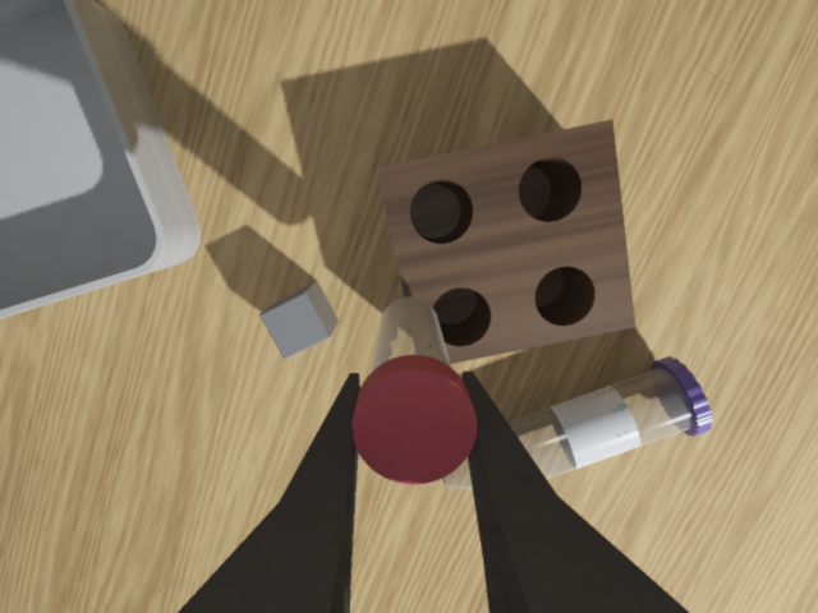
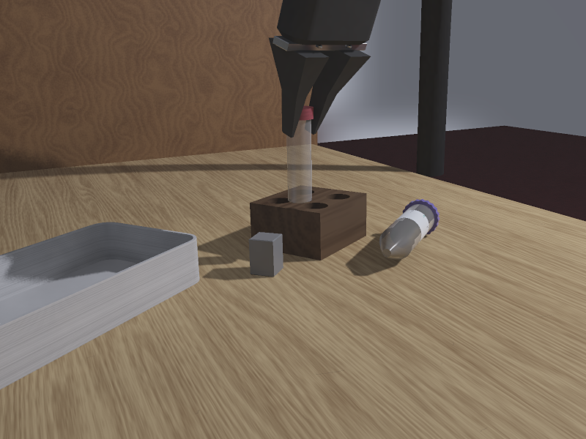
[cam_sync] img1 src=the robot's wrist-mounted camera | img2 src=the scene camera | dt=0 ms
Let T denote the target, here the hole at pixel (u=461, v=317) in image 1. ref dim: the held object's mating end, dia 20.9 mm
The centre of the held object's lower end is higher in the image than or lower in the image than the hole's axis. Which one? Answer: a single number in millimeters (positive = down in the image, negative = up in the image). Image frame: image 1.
0.6

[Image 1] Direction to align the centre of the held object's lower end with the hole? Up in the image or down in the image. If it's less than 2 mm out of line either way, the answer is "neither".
neither

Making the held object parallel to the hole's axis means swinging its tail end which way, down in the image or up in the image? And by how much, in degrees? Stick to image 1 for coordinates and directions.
Up, 1°
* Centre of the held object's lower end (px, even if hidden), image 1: x=409, y=324
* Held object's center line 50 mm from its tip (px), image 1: x=411, y=373
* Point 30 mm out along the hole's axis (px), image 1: x=473, y=338
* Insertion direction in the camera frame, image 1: [-0.02, -0.20, 0.98]
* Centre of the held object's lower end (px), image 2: x=299, y=200
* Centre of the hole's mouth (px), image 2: x=315, y=205
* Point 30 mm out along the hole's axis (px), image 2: x=314, y=173
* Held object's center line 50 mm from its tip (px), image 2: x=299, y=144
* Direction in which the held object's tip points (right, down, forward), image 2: [0.02, 0.96, 0.29]
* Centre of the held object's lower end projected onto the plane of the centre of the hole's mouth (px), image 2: x=300, y=210
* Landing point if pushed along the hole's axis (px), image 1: x=408, y=319
